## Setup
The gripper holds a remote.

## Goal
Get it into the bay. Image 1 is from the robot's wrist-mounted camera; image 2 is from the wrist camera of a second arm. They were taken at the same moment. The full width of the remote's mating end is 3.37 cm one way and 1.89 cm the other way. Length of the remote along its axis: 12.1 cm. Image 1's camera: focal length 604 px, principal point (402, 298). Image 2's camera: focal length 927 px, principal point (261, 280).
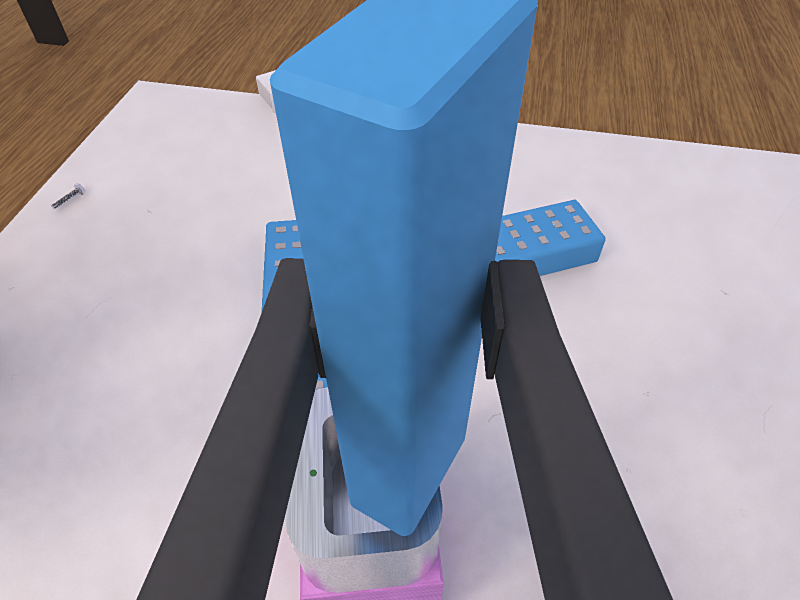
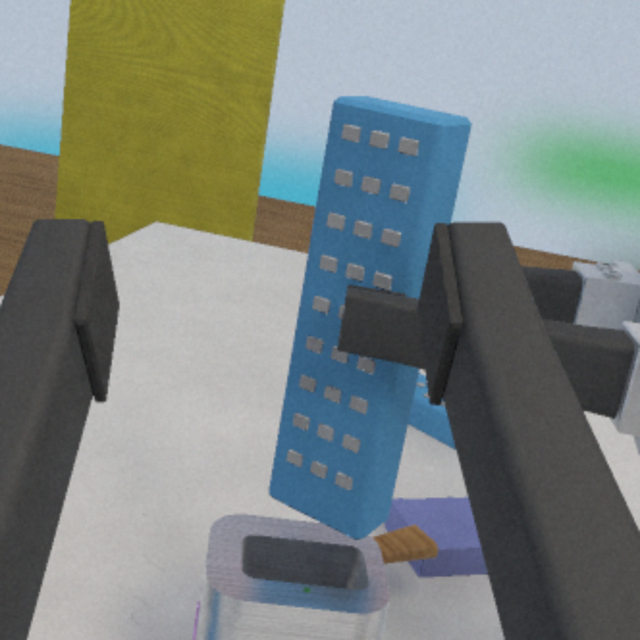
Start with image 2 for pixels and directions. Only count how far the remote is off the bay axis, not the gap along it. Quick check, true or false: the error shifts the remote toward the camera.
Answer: False
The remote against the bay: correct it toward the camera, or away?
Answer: toward the camera
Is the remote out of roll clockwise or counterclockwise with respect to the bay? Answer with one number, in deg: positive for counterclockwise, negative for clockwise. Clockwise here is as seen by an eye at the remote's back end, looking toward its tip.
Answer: -36
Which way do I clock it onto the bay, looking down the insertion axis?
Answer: Counterclockwise
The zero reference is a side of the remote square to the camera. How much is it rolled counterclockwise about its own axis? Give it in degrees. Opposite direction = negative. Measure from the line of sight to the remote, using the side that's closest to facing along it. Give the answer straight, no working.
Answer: -26
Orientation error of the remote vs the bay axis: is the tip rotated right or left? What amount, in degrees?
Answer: left, 1 degree
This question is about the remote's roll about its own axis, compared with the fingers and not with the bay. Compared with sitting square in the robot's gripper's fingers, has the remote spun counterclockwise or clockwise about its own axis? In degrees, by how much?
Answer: clockwise, 29 degrees
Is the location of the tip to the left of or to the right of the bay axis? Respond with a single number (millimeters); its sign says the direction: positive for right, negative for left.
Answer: 4
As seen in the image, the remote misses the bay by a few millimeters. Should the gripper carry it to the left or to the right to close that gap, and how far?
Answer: To the left, 4 mm
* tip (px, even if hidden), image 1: (409, 468)
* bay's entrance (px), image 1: (361, 468)
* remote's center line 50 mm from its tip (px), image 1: (410, 366)
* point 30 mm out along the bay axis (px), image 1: (354, 417)
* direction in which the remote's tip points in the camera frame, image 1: [0.00, 0.64, 0.77]
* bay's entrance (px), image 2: (304, 561)
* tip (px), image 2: (327, 508)
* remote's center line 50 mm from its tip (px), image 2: (355, 356)
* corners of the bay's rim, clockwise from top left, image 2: (242, 533), (362, 547), (370, 591), (241, 577)
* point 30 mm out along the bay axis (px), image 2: (320, 470)
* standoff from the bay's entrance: 10 mm
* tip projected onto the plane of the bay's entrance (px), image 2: (321, 538)
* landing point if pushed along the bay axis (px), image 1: (408, 484)
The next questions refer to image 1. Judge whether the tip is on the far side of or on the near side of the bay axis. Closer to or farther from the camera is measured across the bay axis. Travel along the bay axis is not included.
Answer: near side
